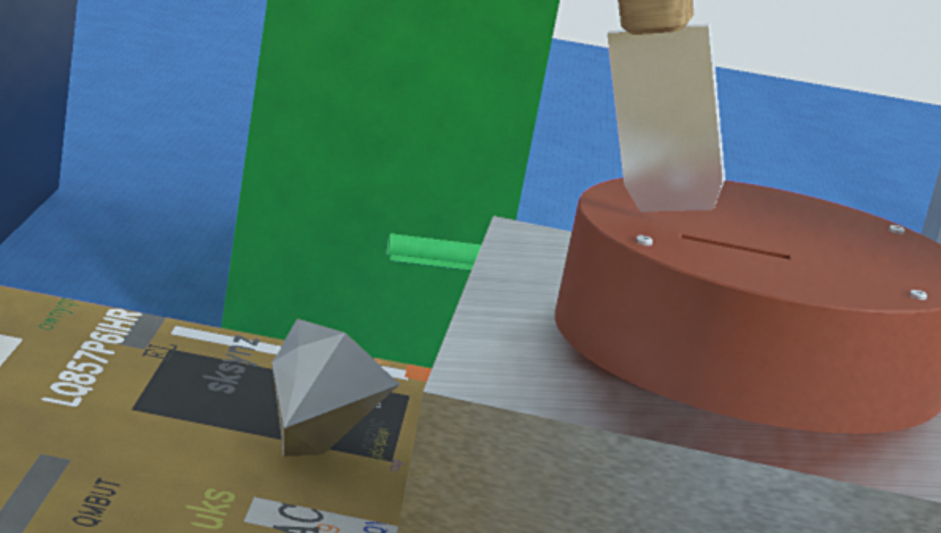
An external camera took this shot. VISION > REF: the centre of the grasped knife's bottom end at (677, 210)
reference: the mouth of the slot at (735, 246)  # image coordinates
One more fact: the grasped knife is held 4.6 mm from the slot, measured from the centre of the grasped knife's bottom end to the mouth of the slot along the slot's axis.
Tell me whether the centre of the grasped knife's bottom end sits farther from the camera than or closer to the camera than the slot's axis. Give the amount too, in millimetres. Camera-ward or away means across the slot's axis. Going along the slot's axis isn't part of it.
6 mm farther
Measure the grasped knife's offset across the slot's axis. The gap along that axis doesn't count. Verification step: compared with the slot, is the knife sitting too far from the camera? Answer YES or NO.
YES
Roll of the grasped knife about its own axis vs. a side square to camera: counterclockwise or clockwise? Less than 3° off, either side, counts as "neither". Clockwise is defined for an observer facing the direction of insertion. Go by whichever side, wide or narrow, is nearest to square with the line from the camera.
clockwise
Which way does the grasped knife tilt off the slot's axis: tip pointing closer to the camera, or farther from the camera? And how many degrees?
7° farther
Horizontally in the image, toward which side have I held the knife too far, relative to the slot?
The left.
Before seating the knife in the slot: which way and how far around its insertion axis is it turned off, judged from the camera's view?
clockwise 11°
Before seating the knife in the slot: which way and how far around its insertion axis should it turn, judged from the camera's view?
counterclockwise 11°
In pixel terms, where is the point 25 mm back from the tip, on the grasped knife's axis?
(667, 120)
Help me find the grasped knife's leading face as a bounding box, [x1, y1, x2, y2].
[640, 208, 714, 211]
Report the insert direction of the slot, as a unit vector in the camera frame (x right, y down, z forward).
[-0.14, 0.91, 0.38]
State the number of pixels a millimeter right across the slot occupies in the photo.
3.9
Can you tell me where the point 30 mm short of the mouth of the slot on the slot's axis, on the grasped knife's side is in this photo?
(762, 136)
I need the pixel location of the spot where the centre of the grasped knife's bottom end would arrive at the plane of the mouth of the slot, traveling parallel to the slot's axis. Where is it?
(673, 226)
